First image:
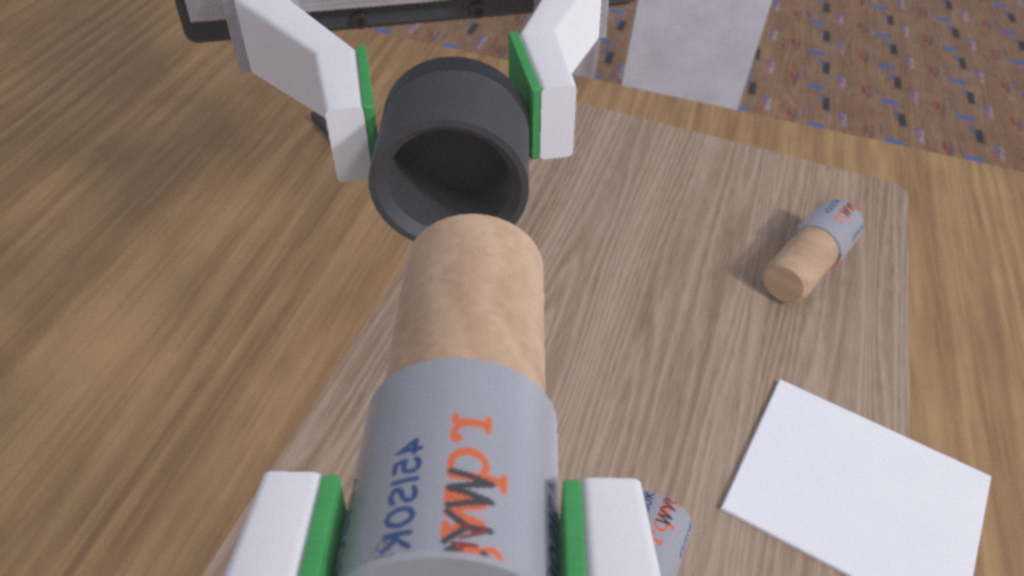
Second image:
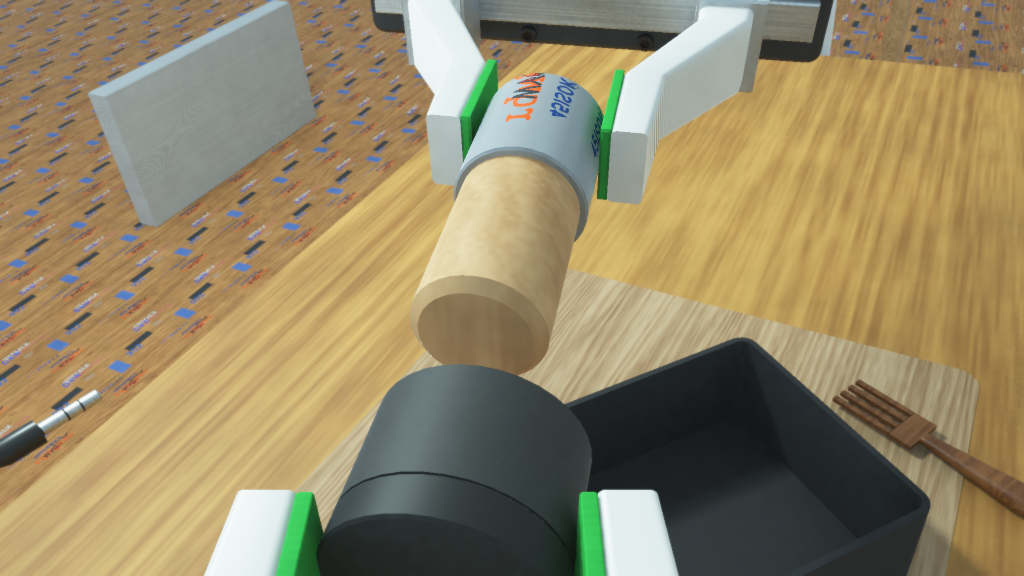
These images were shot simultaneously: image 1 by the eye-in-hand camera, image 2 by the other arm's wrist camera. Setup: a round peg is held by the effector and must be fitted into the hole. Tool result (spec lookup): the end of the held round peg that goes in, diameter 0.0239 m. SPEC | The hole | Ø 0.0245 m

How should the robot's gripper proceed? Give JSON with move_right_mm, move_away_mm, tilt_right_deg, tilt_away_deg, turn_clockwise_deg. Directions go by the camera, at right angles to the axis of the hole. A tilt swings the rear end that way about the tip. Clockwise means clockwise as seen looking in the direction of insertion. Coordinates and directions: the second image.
{"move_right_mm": 6.0, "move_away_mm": -1.6, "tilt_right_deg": 1, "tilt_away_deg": 3, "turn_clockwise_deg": 0}
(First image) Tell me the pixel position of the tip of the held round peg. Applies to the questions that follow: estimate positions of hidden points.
(475,262)
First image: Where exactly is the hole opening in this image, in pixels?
(448,189)
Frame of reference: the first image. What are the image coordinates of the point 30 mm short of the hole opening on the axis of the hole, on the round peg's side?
(436,295)
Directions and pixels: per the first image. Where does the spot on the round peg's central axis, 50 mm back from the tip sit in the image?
(455,502)
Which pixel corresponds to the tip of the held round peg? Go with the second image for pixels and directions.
(475,338)
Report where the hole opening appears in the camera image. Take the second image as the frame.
(482,443)
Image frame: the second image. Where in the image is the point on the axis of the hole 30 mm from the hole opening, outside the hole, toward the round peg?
(522,309)
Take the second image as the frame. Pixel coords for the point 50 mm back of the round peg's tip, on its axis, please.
(532,168)
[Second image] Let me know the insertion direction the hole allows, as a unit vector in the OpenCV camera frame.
[-0.20, 0.62, -0.76]
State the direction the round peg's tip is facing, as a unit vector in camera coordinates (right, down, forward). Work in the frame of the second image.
[-0.20, 0.66, -0.72]
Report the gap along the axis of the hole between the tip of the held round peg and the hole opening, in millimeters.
21.5 mm
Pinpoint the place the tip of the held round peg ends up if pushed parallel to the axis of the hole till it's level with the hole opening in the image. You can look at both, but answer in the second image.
(441,437)
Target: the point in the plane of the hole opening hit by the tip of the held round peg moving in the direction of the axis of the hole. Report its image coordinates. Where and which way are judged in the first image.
(480,189)
